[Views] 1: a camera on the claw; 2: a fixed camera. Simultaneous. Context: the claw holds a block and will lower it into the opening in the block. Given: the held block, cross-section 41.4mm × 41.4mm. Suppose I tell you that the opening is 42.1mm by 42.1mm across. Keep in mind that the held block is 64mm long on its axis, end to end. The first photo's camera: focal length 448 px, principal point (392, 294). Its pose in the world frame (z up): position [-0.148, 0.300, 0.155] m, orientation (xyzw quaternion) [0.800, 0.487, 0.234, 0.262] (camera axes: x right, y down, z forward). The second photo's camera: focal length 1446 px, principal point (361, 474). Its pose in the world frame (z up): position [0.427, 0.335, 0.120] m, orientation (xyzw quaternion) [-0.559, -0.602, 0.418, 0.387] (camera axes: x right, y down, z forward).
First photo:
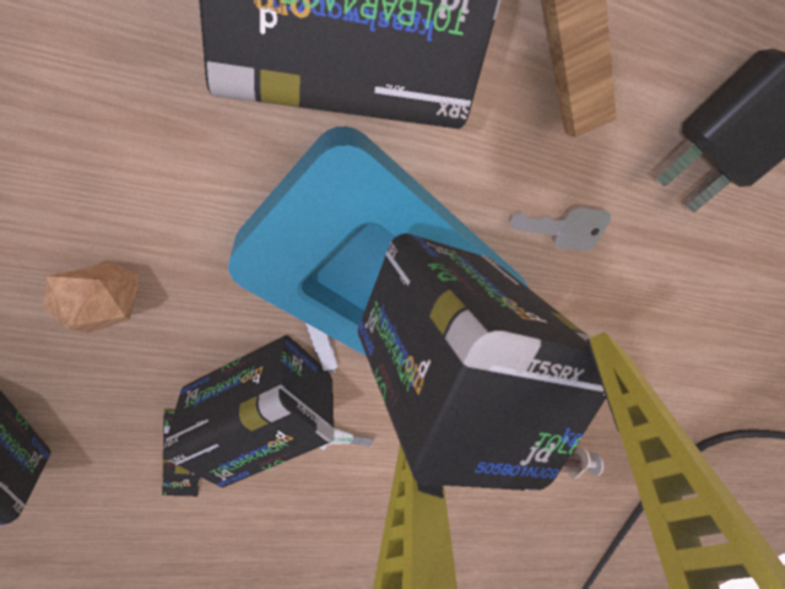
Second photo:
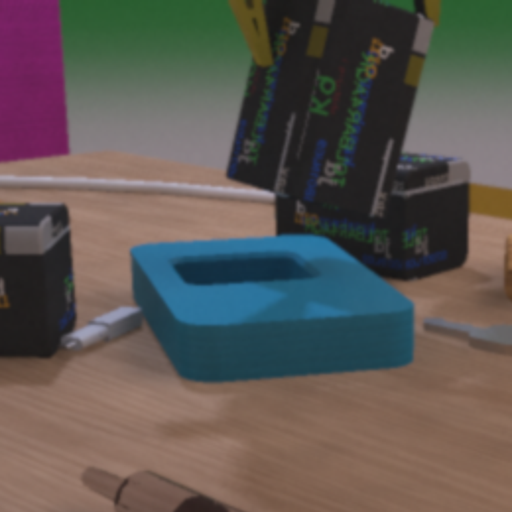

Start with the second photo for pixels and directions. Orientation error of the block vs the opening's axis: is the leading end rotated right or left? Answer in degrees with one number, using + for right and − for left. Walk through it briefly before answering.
Leading end at (304, 198)
50 mm back along its center line: (341, 43)
If it were straight, that would be at (302, 38)
The difference has a component of 40.0 px right
At about 3.16 px/mm, that's 40.0 / 3.16 = 12.7 mm
Its tail end leans asin(12.7 / 50) = 15° that way, so its leading end points left
Answer: -15
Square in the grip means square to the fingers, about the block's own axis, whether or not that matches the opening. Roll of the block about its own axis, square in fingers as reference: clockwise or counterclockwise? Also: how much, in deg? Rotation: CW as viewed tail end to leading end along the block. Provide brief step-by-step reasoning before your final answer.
Across its leading end, its midline runs from (255, 187) to (351, 209)
Square in the fingers, that would run from (246, 184) to (361, 212)
So it's rolled about 22° counterclockwise
Answer: counterclockwise, 22°
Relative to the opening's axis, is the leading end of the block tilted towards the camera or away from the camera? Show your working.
If it were straight, the block would be seen about 80° from end-on
It's seen about 88° from end-on
Its tail end leans 88 - 80 = 8° away from the camera, so its leading end points towards the camera
Answer: towards
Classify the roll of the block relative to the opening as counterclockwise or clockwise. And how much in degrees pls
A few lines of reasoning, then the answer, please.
Across its leading end, its midline runs from (255, 187) to (351, 209)
Matched to the opening, that would run from (246, 184) to (361, 212)
So it's rolled about 21° counterclockwise
Answer: counterclockwise, 21°
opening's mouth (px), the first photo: (371, 285)
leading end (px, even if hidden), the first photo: (427, 299)
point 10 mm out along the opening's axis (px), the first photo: (373, 302)
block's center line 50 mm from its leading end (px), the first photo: (492, 386)
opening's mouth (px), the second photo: (242, 267)
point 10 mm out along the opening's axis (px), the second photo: (241, 237)
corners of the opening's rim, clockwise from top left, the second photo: (169, 258), (289, 251), (320, 276), (190, 285)
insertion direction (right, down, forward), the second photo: [0.00, 0.94, 0.35]
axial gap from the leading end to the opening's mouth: 22.6 mm
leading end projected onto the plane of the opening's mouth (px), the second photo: (305, 267)
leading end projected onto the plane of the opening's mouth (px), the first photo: (416, 261)
